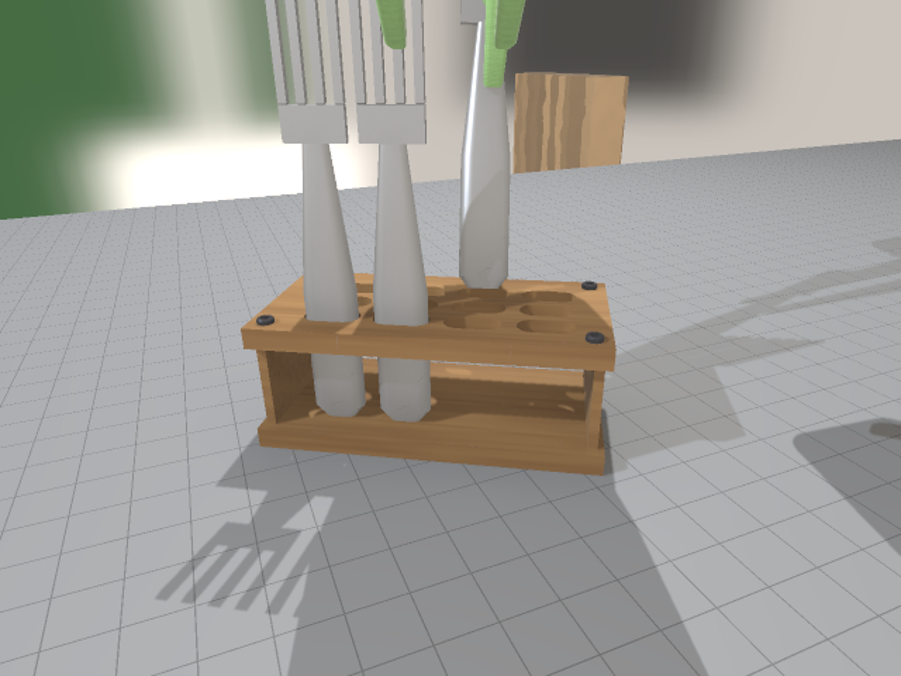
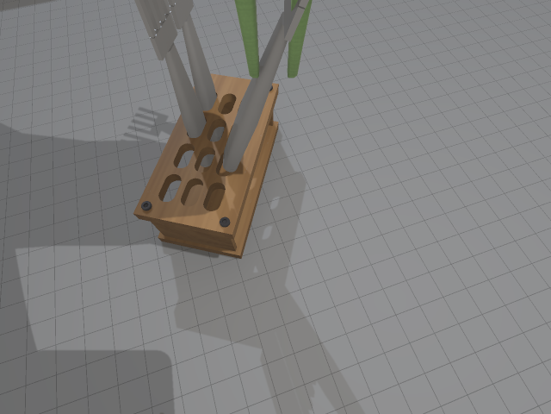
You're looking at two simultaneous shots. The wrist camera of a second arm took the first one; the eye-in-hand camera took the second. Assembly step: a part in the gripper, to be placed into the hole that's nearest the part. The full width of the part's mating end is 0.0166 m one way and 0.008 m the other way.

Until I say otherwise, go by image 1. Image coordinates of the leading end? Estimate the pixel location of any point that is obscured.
(483, 288)
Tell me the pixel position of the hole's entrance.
(482, 293)
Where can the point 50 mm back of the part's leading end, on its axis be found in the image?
(486, 137)
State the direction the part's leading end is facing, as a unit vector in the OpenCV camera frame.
[-0.02, 1.00, 0.07]
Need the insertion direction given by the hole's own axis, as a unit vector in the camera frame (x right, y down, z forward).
[0.01, 0.91, 0.41]
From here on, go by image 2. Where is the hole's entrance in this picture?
(226, 163)
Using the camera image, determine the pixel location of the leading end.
(229, 162)
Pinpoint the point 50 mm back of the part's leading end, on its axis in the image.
(254, 101)
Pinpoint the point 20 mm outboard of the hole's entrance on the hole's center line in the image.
(220, 140)
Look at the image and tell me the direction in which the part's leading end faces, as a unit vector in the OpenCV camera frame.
[-0.34, 0.36, 0.87]
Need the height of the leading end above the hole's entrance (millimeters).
1 mm
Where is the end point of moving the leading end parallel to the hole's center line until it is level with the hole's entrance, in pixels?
(229, 163)
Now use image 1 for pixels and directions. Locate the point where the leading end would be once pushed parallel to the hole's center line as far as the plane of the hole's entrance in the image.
(483, 291)
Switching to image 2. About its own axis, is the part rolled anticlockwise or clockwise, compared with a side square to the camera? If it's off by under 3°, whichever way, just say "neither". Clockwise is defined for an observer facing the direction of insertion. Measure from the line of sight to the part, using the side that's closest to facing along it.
anticlockwise
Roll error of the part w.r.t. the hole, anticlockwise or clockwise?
anticlockwise
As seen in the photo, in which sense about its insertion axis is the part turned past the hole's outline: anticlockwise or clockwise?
anticlockwise
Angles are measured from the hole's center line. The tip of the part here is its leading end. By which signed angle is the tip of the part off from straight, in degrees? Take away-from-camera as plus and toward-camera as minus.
+9°
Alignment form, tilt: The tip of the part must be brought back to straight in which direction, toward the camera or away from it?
The tip must be brought back 9° toward the camera.
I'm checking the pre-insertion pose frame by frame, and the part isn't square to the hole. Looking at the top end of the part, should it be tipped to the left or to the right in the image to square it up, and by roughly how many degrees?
To the left, about 19°
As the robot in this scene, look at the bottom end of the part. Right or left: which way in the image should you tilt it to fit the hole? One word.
right
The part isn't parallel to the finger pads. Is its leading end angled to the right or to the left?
left
